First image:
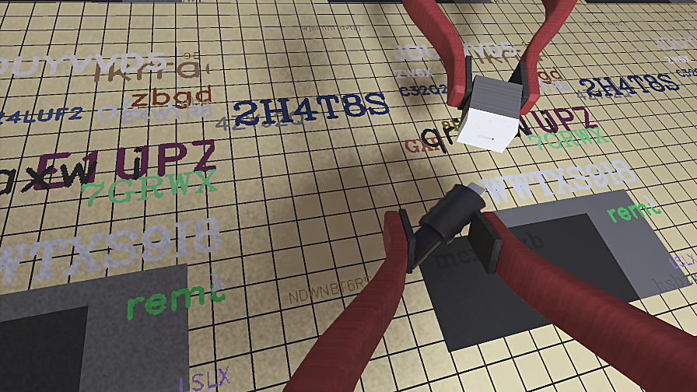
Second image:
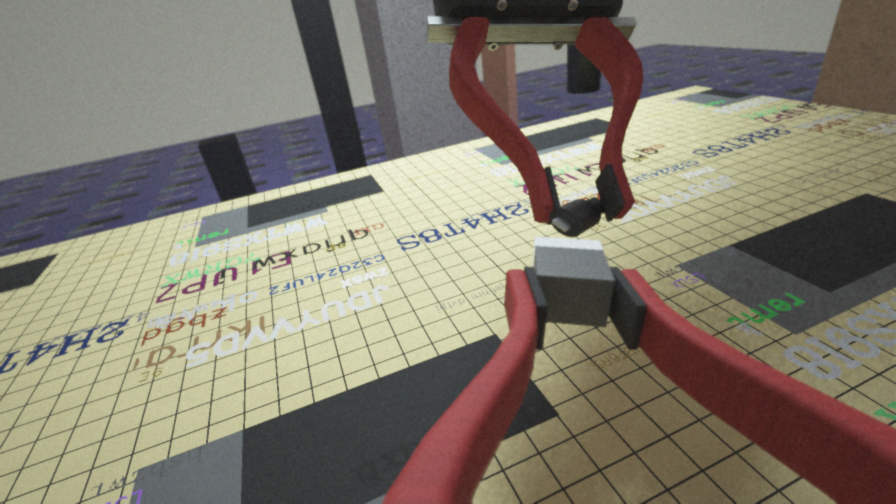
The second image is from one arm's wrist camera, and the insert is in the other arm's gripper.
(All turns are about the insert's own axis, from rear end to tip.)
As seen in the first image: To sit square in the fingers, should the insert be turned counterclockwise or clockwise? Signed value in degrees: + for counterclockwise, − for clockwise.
-25

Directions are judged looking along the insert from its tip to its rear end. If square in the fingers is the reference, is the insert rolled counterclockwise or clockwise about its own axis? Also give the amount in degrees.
Clockwise, 25°

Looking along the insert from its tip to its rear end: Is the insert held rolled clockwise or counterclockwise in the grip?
Clockwise

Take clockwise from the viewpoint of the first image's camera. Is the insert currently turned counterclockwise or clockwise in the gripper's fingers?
Counterclockwise
